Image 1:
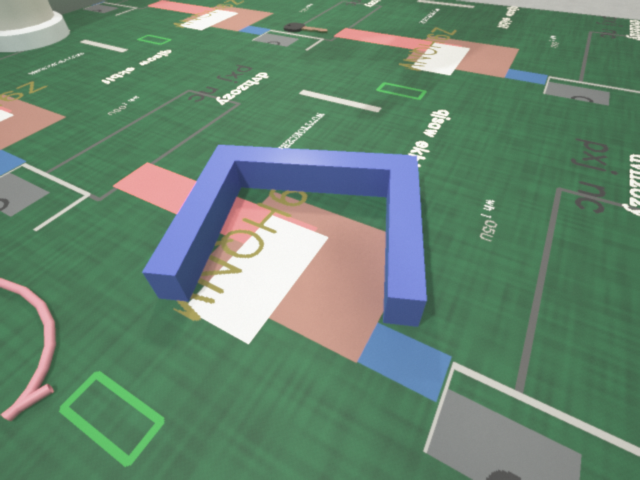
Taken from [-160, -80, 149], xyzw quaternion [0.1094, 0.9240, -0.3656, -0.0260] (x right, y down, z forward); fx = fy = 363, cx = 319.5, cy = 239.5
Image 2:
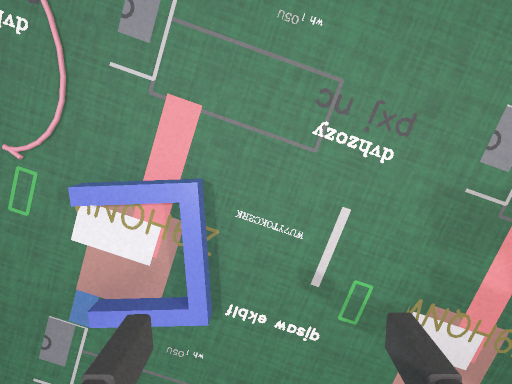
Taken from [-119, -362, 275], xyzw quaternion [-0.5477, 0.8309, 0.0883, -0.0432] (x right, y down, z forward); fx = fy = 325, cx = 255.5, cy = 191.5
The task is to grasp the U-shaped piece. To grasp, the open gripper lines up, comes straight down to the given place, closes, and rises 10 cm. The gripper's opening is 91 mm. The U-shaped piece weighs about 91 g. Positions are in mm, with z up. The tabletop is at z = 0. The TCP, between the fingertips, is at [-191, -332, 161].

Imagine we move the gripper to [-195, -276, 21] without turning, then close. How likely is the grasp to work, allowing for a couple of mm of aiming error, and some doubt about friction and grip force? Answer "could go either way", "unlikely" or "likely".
could go either way

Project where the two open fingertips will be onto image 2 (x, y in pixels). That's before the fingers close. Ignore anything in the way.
[151, 255] and [260, 254]

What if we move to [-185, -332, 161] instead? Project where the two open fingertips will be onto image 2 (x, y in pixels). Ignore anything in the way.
[145, 318] and [379, 316]

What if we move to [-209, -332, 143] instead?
[183, 340] and [383, 339]

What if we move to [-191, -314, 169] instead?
[101, 362] and [344, 361]

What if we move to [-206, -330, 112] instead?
[190, 300] and [357, 299]

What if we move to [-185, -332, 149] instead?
[155, 302] and [369, 300]

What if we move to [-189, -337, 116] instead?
[186, 274] and [360, 272]

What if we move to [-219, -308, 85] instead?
[177, 308] and [319, 307]

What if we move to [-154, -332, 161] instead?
[107, 249] and [351, 246]
